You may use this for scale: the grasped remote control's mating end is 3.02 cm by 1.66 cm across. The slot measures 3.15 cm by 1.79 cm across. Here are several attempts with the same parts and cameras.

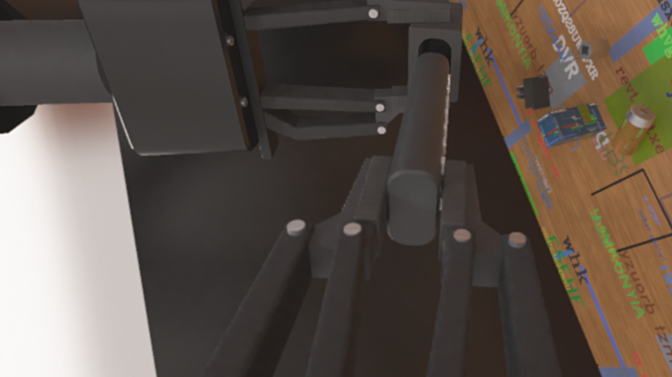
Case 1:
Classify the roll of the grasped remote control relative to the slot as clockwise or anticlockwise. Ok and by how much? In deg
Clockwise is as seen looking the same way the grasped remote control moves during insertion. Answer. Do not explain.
0°
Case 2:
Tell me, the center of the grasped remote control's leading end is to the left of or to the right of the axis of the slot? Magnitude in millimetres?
0.0 mm
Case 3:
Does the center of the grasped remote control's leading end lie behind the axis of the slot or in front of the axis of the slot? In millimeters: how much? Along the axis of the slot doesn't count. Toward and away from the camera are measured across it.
0.0 mm
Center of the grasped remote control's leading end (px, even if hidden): (432, 80)
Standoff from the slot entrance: 19.3 mm

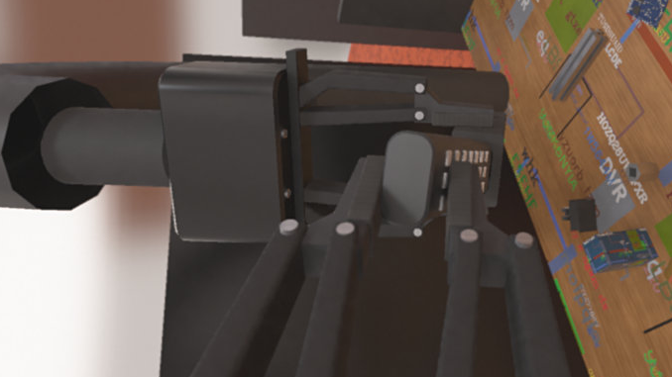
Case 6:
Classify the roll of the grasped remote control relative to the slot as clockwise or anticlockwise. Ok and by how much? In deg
0°
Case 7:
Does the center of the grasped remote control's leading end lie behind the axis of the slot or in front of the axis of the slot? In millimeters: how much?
In front, 3.5 mm
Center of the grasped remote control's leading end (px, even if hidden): (473, 168)
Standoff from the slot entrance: 8.8 mm

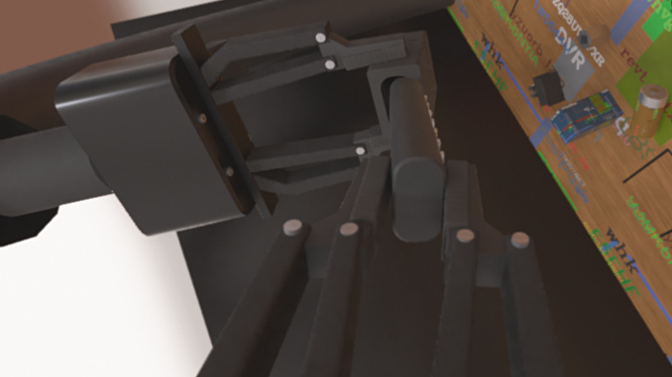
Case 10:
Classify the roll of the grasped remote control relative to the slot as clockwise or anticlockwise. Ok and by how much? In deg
Clockwise, 12°
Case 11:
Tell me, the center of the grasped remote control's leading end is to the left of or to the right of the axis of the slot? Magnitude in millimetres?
Right, 3.3 mm
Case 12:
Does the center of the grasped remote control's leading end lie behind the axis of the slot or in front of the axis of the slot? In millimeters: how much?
In front, 5.3 mm
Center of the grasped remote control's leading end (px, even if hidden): (405, 105)
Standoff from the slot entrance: 12.5 mm

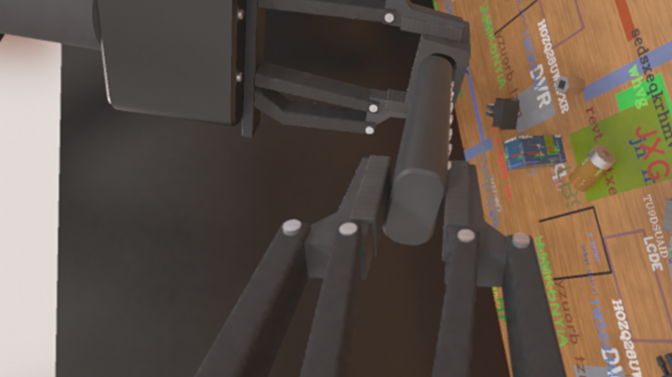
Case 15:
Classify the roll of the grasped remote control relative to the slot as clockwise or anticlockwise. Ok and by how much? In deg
0°
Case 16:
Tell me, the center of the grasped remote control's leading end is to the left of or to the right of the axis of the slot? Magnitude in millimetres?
Left, 2.4 mm
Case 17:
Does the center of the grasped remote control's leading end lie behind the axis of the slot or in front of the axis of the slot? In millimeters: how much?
In front, 6.6 mm
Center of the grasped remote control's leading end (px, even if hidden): (431, 83)
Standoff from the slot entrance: 20.6 mm

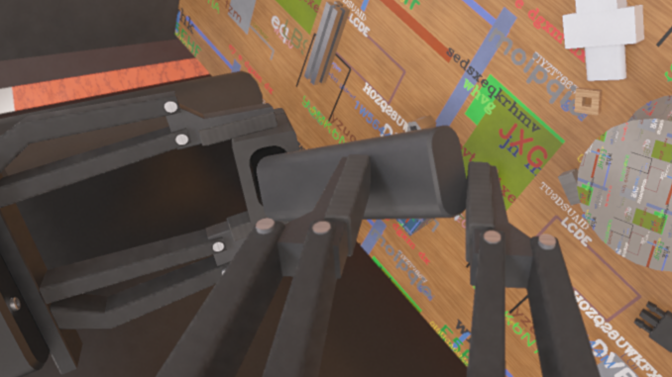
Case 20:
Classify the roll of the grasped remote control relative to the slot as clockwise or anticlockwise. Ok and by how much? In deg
Clockwise, 6°
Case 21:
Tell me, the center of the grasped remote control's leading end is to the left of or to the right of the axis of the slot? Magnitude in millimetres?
Right, 0.1 mm
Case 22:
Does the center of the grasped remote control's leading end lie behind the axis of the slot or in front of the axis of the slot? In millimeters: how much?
Behind, 2.1 mm
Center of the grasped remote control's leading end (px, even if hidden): (276, 187)
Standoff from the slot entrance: 8.6 mm
